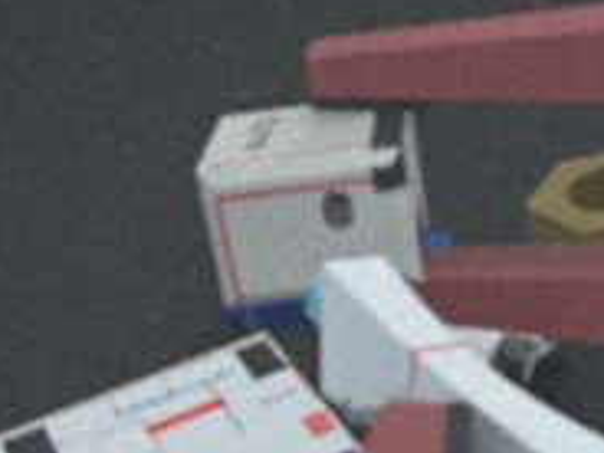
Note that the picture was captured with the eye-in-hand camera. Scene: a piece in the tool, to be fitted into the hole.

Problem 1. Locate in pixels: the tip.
(320, 297)
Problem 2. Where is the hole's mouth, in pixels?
(337, 210)
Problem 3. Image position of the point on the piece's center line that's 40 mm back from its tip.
(457, 420)
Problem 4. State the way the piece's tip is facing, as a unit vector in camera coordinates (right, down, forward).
[-0.41, -0.40, 0.82]
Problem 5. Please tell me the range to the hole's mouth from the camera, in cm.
20.2 cm
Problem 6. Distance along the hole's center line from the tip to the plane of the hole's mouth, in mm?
25.0 mm
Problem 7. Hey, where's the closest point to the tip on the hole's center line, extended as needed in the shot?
(323, 279)
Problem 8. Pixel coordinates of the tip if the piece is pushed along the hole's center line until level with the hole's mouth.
(335, 226)
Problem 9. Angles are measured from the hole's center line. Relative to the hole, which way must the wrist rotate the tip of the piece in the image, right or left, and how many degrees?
Right, 23 degrees
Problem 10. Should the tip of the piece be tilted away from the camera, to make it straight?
No
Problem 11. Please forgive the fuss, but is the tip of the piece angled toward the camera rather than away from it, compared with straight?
No
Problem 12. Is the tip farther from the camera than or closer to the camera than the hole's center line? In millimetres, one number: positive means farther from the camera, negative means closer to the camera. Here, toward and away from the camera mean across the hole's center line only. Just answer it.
2.4
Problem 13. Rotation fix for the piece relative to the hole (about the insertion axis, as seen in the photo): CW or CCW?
CCW
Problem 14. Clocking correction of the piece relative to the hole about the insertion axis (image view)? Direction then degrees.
CCW 11 deg
